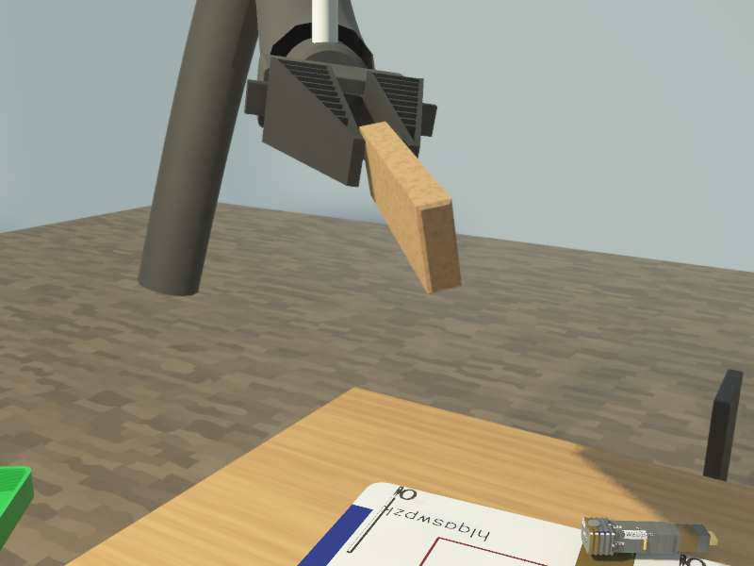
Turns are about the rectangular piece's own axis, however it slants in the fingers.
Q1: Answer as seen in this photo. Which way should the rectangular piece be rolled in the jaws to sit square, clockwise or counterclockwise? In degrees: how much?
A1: Clockwise, 19°
